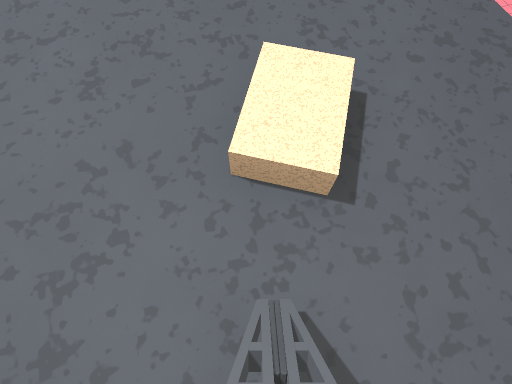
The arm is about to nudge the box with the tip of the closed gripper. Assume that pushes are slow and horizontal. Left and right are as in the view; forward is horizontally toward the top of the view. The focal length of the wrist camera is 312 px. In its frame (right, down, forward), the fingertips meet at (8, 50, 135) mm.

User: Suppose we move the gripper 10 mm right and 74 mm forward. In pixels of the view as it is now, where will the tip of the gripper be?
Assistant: (289, 160)

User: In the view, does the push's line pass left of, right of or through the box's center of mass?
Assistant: Through it

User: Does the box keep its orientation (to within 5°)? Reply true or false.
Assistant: true

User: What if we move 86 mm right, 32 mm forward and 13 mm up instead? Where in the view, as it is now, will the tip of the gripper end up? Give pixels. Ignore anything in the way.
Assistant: (466, 228)

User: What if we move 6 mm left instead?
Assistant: (260, 307)

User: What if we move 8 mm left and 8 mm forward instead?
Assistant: (255, 288)
